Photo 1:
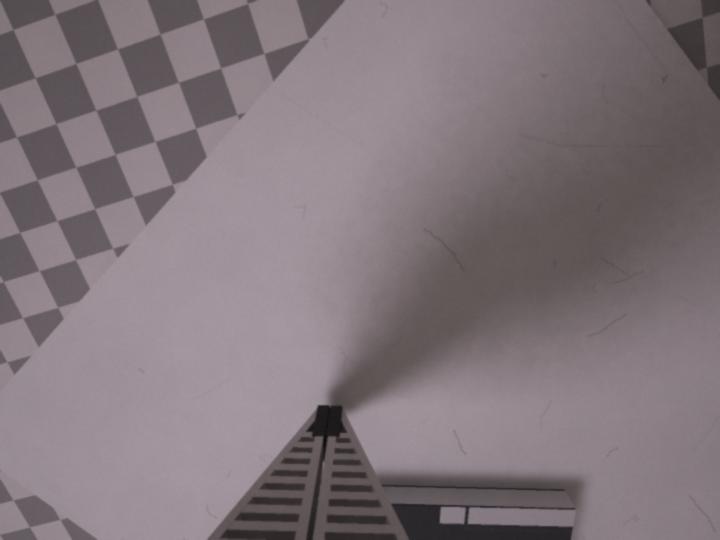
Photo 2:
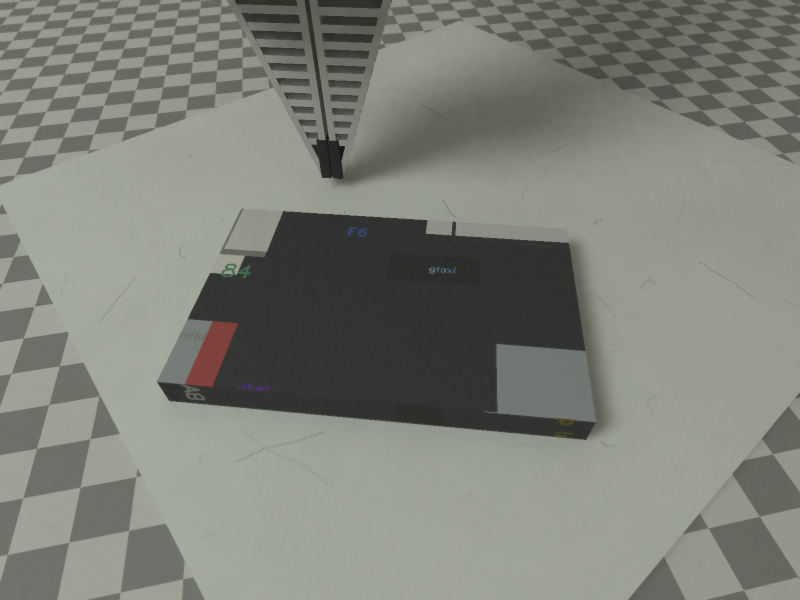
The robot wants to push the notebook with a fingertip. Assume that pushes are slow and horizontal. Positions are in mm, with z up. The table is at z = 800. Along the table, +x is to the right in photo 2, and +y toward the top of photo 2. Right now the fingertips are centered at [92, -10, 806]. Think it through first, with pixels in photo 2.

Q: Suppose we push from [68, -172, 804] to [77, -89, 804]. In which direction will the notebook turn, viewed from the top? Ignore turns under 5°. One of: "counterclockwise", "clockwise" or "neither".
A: Center of mass: [387, 306]
Path: [188, 542] to [274, 301]
Looking along the push, its line passes 42 mm left of the center of mass.
Pushing on the left turns it clockwise.
Answer: clockwise
